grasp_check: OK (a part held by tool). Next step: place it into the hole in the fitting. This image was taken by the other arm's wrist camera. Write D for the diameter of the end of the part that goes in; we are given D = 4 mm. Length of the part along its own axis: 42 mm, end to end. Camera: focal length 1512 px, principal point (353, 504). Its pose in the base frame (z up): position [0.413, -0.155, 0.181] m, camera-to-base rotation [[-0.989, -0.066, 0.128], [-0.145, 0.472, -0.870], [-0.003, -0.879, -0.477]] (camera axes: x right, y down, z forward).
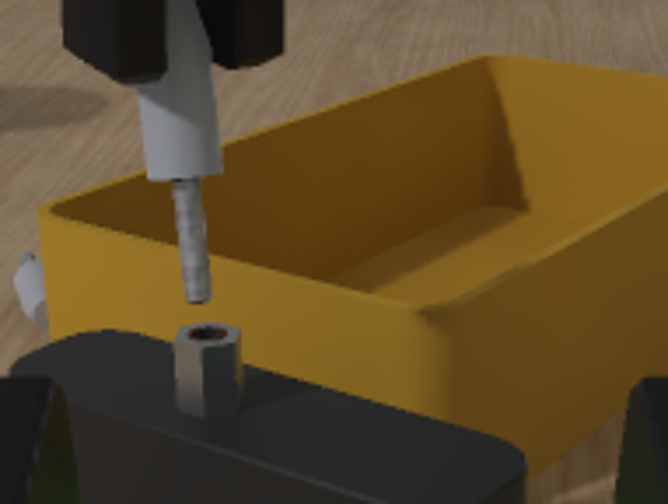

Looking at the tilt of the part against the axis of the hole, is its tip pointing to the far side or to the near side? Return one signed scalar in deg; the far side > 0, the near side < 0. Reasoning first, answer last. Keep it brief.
If it were straight, the part would be seen about 69° from end-on
It's seen about 81° from end-on
Its top leans 81 - 69 = 12° to the far side, so its tip points to the near side
So: -12

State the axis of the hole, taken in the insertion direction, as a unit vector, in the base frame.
[0.00, 0.00, -1.00]

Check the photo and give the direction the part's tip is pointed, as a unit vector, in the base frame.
[-0.10, 0.18, -0.98]

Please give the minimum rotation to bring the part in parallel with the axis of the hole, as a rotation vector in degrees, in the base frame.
[-11, -6, 0]

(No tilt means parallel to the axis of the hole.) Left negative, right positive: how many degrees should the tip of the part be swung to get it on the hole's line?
-3°

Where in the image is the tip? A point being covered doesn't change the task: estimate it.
(199, 302)

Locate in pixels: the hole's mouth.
(207, 334)

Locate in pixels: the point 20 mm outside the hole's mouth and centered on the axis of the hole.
(200, 199)

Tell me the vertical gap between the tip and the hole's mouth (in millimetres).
4.4

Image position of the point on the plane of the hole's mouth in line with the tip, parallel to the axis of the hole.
(201, 331)
